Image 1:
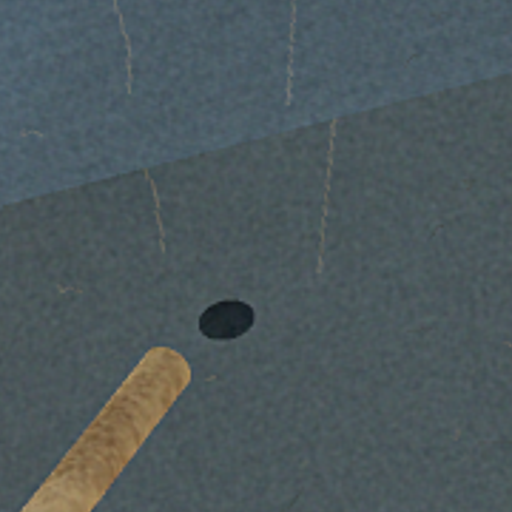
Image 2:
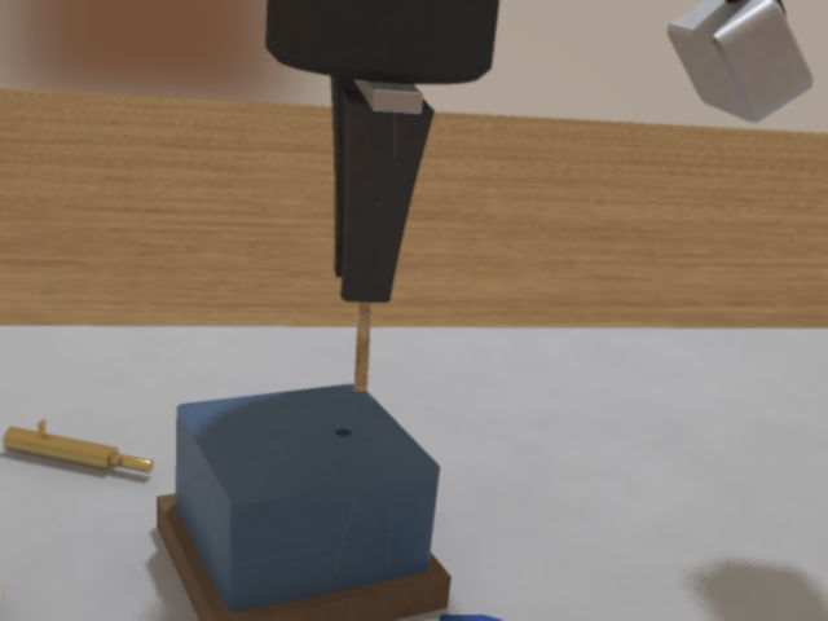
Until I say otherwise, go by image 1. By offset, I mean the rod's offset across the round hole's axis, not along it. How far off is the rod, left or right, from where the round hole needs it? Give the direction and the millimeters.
5.8 mm left
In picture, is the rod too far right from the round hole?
No
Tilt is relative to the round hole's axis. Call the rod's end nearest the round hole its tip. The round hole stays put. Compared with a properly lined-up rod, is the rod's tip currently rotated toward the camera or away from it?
The tip is rotated 12° away from the camera.
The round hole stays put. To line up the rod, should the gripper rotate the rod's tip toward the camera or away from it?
Rotate the tip 12° toward the camera.
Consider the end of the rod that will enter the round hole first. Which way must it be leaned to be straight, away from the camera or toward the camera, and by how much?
Toward the camera, 12°
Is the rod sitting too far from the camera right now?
No
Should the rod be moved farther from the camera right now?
Yes
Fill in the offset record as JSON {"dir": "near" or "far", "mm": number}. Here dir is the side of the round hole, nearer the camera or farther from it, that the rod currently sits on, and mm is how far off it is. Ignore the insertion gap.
{"dir": "near", "mm": 7.2}
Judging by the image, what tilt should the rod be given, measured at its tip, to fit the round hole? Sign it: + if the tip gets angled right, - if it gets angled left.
-31°
